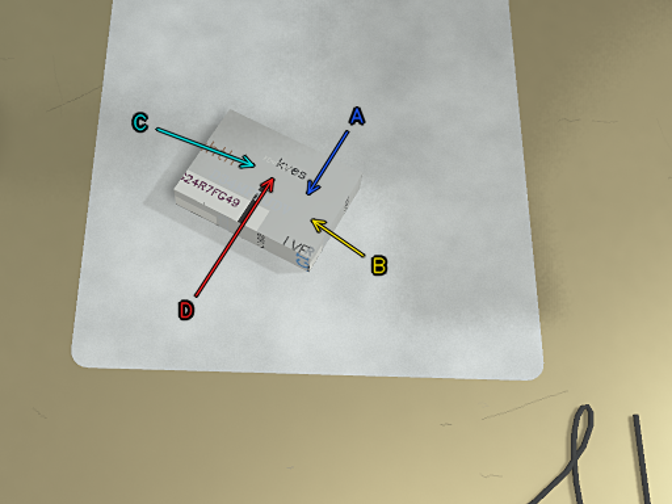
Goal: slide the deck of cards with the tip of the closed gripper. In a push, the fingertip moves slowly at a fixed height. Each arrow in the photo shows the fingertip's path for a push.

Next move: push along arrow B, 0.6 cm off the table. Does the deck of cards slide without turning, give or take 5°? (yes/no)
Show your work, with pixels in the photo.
The push goes from (363, 255) to (313, 220).
In the photo, it goes mostly left.
The center of mass is at (268, 188).
The push's line passes through the center of mass.
Pushing left, through the center of mass, slides it with almost no turn.
Answer: yes
